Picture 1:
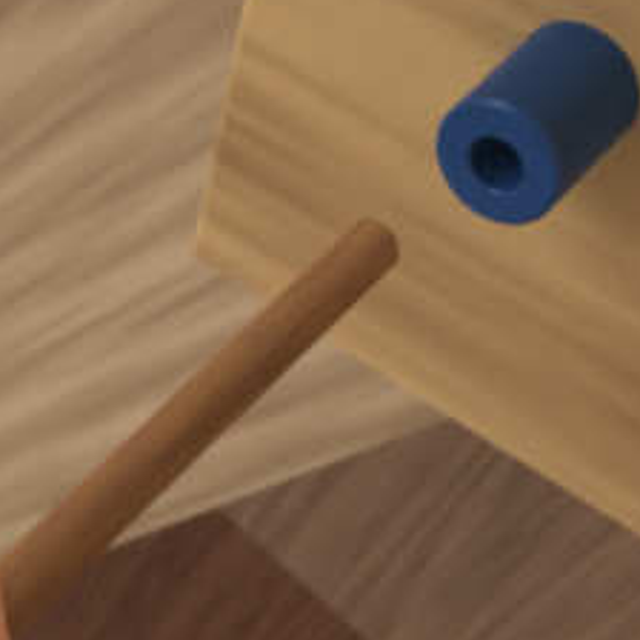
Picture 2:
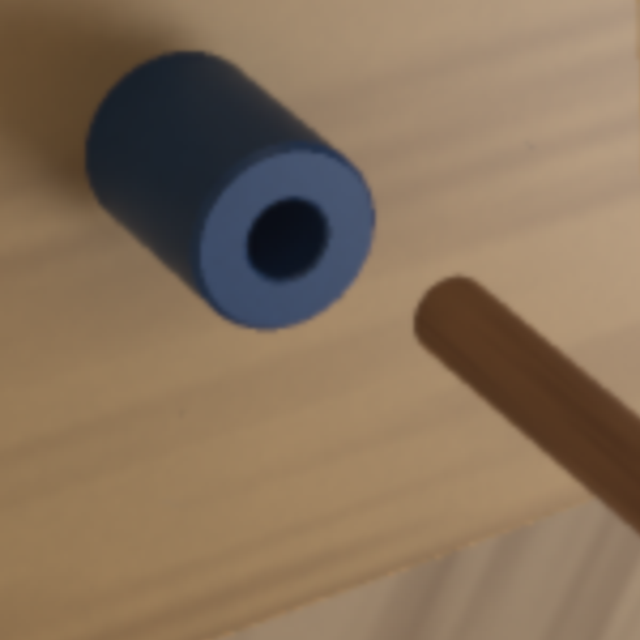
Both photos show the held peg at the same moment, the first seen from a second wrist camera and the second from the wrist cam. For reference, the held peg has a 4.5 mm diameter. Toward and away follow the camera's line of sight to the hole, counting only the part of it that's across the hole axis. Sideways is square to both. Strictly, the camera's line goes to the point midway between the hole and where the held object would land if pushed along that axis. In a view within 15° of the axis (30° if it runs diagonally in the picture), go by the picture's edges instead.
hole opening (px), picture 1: (494, 165)
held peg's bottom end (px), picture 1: (378, 240)
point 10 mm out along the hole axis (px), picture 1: (425, 233)
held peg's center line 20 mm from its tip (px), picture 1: (224, 388)
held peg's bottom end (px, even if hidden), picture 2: (445, 310)
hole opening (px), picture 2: (287, 240)
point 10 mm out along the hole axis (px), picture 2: (381, 322)
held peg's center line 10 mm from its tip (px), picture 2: (548, 397)
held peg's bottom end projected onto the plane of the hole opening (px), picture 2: (329, 211)
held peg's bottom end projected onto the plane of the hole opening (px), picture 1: (463, 158)
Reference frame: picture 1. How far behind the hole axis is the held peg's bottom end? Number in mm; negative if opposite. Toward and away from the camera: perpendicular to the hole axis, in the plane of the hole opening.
1.8
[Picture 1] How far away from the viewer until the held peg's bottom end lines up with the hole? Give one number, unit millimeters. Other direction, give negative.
-1.8
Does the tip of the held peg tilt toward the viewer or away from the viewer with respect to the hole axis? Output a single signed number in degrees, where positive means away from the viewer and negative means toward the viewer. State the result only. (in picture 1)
0
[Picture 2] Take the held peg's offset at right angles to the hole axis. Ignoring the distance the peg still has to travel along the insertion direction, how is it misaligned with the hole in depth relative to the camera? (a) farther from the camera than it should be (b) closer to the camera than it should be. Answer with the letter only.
a
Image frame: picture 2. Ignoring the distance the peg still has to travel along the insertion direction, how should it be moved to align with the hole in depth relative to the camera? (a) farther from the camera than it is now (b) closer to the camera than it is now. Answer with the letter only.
b
